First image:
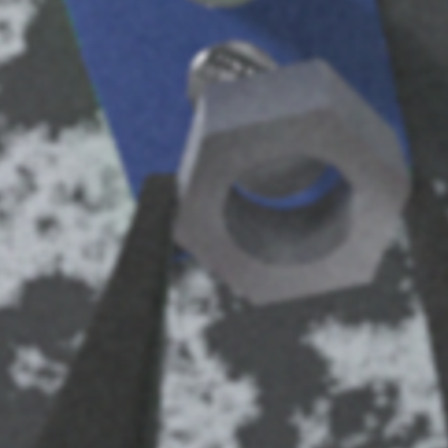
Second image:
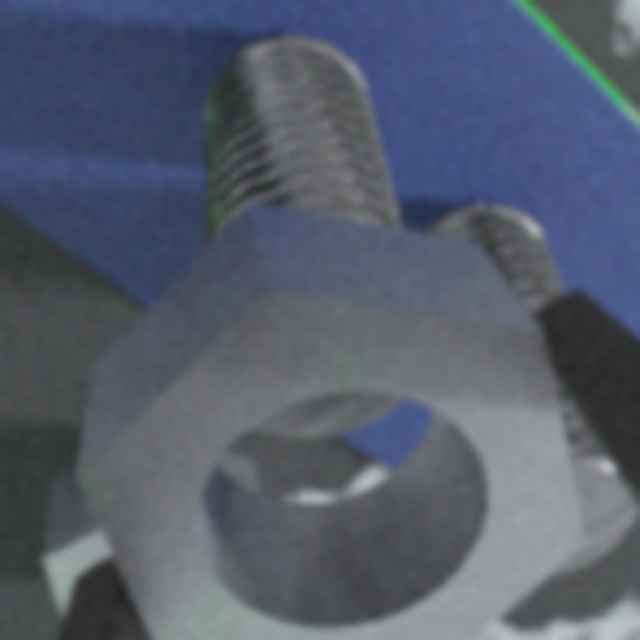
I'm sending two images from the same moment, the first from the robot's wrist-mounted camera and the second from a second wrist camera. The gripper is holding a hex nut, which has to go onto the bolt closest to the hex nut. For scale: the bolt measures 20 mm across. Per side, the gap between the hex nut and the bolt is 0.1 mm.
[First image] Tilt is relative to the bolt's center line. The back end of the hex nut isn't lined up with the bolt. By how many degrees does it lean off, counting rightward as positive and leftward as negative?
-10°

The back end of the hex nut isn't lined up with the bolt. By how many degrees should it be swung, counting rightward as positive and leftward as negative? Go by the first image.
+10°

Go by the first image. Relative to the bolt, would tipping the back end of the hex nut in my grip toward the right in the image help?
Yes

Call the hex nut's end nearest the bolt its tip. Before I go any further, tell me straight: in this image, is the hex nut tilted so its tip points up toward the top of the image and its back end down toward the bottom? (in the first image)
Yes

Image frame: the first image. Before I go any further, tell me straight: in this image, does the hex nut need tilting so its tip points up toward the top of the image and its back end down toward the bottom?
No

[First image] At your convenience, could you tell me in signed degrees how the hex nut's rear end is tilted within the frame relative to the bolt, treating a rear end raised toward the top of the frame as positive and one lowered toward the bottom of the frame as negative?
-12°
